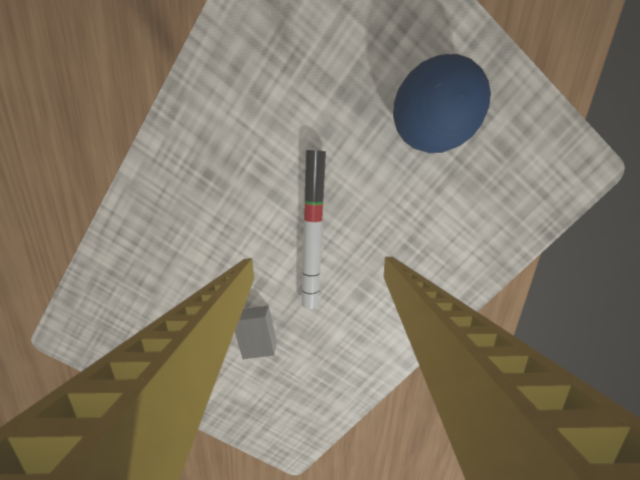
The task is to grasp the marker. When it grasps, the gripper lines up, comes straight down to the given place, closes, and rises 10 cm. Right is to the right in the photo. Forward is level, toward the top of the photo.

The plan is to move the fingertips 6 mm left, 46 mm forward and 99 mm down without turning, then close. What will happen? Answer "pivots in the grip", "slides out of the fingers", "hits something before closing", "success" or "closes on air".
success

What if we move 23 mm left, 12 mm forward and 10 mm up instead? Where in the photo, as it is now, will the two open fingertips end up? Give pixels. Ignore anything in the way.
(200, 253) and (343, 252)

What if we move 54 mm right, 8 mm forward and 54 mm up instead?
(374, 313) and (577, 310)

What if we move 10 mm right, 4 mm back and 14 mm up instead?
(268, 287) and (410, 285)

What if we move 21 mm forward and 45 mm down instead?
(265, 211) and (370, 210)

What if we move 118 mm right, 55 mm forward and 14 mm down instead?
(477, 160) and (609, 158)

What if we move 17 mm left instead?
(221, 268) and (352, 267)

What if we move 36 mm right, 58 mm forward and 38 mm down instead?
(319, 153) and (435, 151)
